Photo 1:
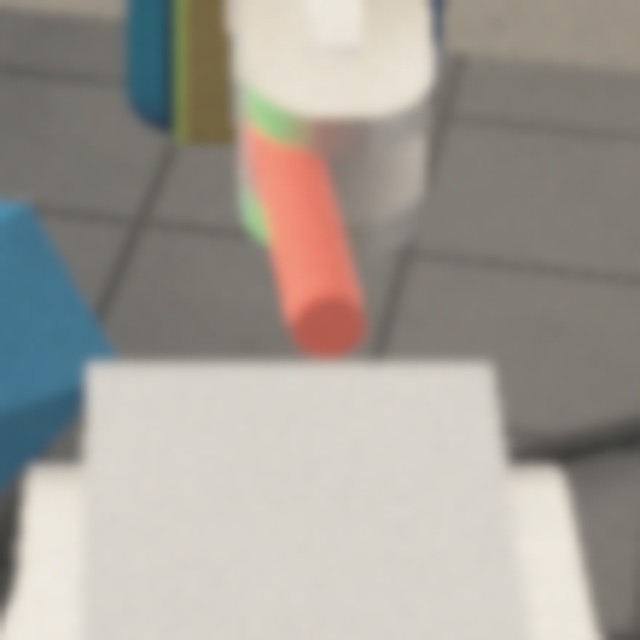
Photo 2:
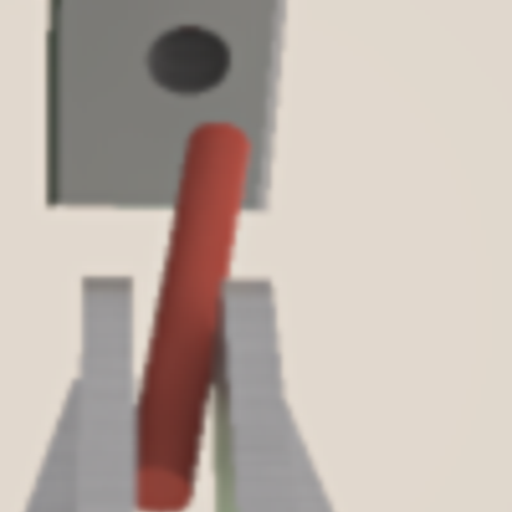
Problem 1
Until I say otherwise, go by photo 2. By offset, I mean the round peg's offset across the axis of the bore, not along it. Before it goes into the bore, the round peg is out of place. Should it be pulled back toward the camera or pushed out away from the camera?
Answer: Pulled back

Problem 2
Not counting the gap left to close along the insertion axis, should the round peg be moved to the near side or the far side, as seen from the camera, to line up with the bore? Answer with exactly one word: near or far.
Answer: near

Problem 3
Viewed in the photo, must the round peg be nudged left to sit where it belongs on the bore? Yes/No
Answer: Yes

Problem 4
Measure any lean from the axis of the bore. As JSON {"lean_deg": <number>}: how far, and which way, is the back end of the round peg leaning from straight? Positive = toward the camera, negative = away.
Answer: {"lean_deg": -3}

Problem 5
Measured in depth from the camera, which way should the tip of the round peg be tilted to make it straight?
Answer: Away from the camera

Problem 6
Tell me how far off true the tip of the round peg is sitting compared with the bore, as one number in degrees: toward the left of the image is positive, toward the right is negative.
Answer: -9°
